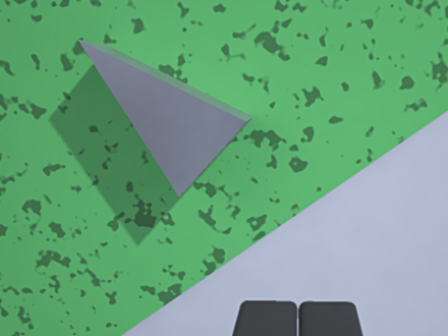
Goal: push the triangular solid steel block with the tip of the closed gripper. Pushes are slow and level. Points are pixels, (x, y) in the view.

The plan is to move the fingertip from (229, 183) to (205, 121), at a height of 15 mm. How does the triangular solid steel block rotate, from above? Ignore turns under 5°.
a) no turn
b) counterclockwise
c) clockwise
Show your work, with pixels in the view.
In the view, it goes mostly up.
The center of mass is at (178, 119).
The push's line passes right of the center of mass.
Pushing up, right of the center of mass, turns it counterclockwise.
Answer: b
